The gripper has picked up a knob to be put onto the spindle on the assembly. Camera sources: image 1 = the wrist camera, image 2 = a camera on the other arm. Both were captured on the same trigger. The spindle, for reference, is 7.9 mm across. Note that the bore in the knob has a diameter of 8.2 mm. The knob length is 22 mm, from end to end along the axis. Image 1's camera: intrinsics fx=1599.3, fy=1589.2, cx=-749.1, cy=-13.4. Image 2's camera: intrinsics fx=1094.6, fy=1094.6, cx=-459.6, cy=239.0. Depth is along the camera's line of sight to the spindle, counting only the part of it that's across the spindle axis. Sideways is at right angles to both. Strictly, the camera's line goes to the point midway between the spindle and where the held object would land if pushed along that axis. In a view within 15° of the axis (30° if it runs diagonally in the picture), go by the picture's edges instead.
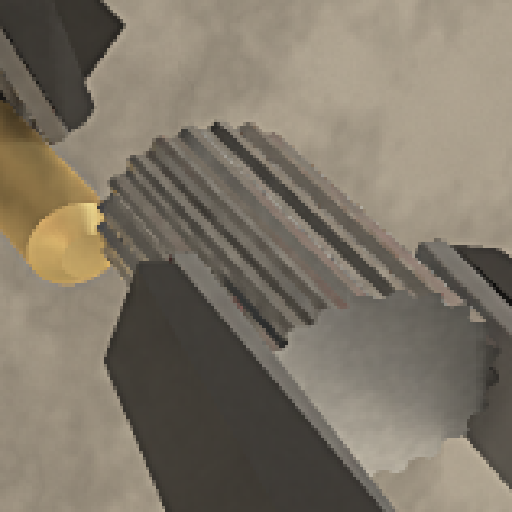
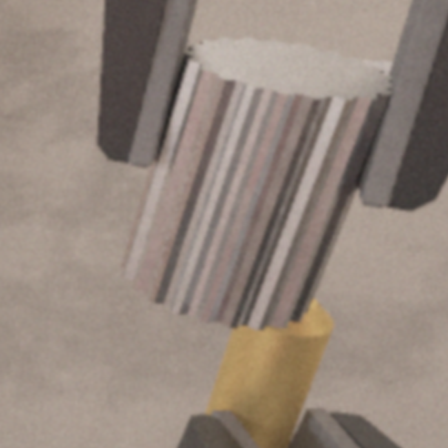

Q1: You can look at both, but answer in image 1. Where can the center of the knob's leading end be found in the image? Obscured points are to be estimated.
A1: (200, 208)
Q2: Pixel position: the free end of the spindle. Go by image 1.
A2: (86, 256)
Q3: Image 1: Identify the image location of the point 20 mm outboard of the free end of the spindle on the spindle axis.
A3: (224, 409)
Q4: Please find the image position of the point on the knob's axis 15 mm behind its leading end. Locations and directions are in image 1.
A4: (309, 323)
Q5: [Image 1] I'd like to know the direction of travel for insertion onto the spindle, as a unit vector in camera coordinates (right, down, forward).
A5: [0.00, -0.38, 0.92]
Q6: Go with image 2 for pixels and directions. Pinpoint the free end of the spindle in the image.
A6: (292, 297)
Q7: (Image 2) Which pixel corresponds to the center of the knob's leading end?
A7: (211, 285)
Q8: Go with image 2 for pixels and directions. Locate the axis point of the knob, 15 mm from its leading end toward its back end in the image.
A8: (261, 142)
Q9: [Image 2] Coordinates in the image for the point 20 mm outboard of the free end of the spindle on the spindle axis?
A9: (359, 109)
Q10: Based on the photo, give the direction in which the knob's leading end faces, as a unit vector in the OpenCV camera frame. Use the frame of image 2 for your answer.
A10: [-0.01, 0.88, 0.48]
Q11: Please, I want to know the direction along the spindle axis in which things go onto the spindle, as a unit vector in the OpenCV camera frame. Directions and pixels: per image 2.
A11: [0.04, 0.87, 0.49]
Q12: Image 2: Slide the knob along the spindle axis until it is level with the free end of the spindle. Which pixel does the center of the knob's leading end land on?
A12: (205, 304)
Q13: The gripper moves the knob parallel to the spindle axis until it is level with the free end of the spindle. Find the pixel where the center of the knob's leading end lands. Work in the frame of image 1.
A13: (185, 194)
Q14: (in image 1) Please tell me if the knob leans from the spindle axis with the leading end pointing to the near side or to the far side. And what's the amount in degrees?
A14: 0°
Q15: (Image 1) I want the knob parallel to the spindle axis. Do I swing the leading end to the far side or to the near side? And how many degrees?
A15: 0°
